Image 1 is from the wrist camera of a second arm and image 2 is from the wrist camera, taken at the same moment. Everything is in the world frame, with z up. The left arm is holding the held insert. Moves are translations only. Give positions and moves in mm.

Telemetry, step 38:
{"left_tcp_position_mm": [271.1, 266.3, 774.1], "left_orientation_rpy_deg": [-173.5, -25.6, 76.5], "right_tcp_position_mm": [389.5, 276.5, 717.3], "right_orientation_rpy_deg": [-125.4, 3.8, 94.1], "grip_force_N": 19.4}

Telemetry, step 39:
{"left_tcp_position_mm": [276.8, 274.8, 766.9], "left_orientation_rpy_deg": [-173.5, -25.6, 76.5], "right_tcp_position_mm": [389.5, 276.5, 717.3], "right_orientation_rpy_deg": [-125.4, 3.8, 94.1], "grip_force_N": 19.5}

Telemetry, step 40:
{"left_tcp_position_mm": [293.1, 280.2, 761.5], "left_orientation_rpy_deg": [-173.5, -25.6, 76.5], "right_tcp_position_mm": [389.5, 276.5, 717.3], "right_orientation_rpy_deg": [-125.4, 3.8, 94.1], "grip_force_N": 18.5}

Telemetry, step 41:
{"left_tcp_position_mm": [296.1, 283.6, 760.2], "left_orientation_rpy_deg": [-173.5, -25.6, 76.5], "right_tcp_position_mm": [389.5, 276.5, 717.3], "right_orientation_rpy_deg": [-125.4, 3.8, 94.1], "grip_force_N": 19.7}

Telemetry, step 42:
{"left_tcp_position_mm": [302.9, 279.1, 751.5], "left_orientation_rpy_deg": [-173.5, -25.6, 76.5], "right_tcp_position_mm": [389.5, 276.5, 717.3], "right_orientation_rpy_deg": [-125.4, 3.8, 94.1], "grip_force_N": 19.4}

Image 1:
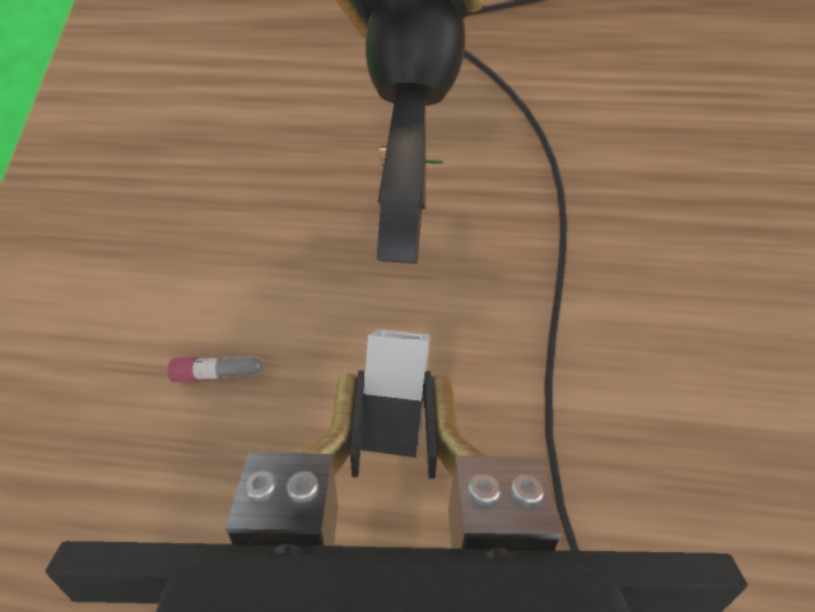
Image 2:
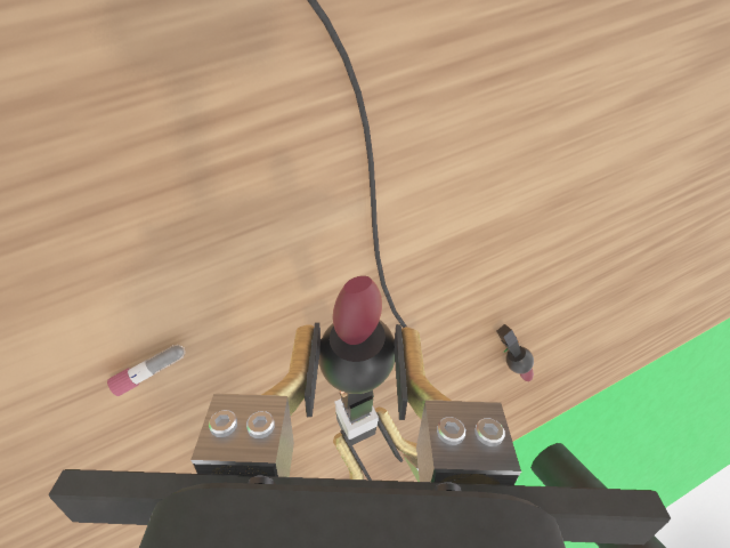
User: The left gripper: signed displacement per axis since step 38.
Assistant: [31.8, 12.8, -22.6]
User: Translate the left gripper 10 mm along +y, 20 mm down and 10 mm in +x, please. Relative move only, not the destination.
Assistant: [10.0, 10.0, -20.0]
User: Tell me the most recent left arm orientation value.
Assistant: [-173.5, -25.6, 76.5]
